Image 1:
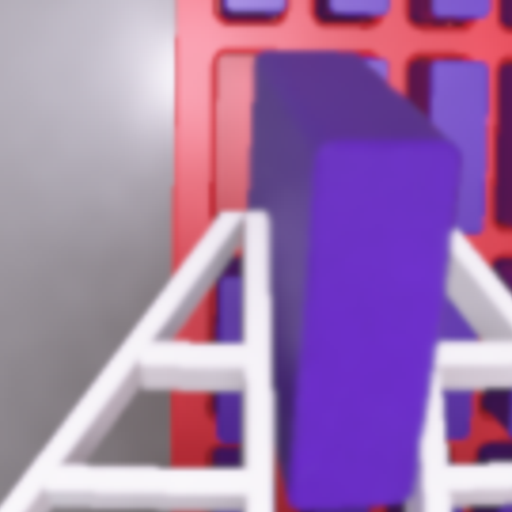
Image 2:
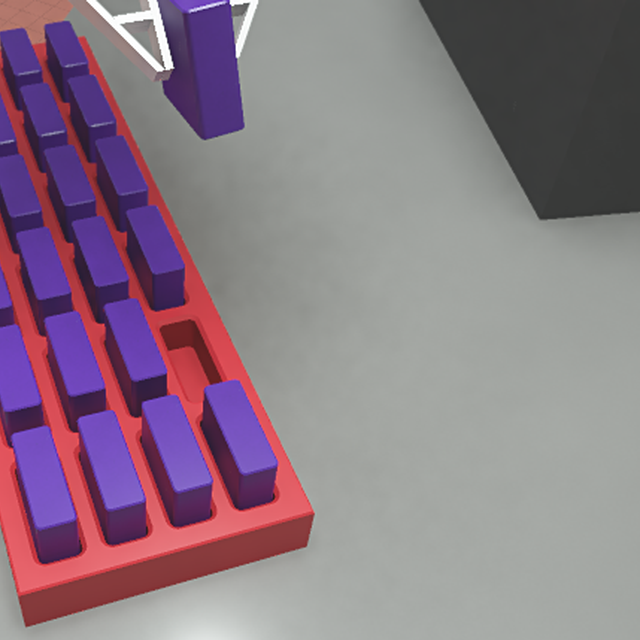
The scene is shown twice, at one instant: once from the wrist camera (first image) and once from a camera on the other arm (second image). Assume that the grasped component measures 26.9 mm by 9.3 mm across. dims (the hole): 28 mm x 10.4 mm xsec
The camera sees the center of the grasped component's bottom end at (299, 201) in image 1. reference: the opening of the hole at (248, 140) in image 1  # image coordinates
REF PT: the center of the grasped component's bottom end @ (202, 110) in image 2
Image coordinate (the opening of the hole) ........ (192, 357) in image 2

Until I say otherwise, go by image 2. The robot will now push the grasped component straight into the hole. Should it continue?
Not yet. Tilt the grasped component's rear end 10° to the right and 11° nearer to the camera, pivoting on its leading end. Then slide it straight in.
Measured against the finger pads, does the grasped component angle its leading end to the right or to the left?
right
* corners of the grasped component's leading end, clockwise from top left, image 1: (252, 48), (362, 49), (339, 337), (239, 340)
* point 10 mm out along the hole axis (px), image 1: (252, 144)
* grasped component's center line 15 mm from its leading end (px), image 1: (337, 274)
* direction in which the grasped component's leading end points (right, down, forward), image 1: [-0.08, -0.32, 0.94]
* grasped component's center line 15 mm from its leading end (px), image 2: (192, 40)
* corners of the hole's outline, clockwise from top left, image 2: (157, 323), (193, 315), (229, 392), (190, 401)
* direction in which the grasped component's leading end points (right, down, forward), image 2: [0.15, 0.78, 0.61]
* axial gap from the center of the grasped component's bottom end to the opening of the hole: 77.9 mm
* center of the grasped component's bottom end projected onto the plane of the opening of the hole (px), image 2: (191, 356)
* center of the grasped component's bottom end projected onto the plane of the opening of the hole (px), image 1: (250, 142)
